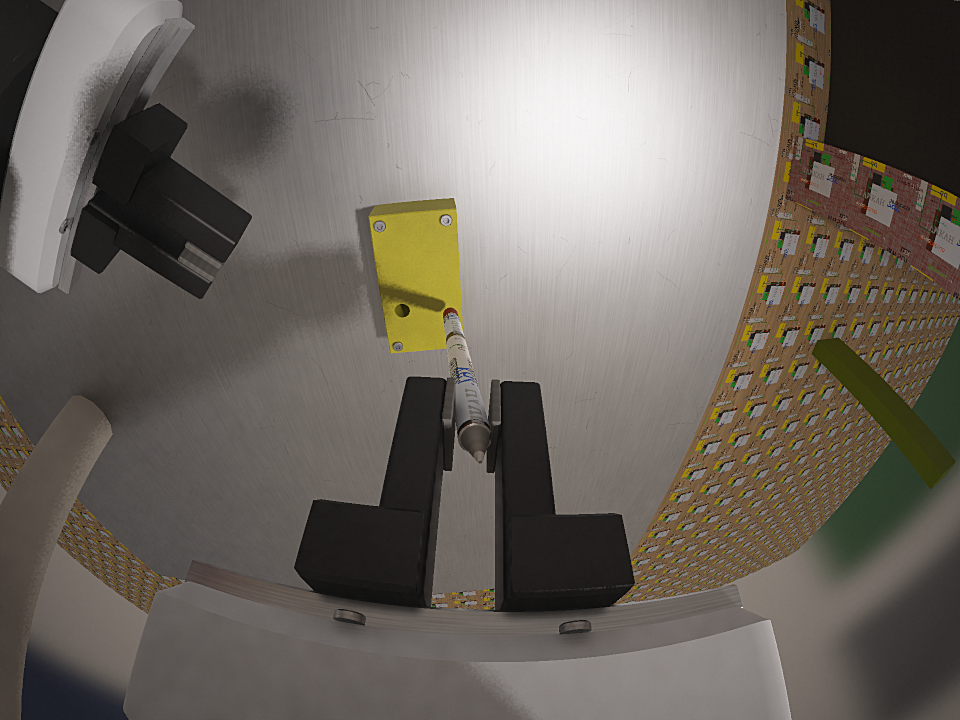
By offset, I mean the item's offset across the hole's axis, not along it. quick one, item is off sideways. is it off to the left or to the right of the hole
to the right

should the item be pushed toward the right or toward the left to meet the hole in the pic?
toward the left

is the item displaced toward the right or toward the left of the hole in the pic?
toward the right

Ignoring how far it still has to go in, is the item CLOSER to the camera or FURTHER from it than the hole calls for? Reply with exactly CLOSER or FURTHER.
CLOSER

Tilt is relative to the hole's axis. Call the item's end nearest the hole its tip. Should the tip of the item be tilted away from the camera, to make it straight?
No
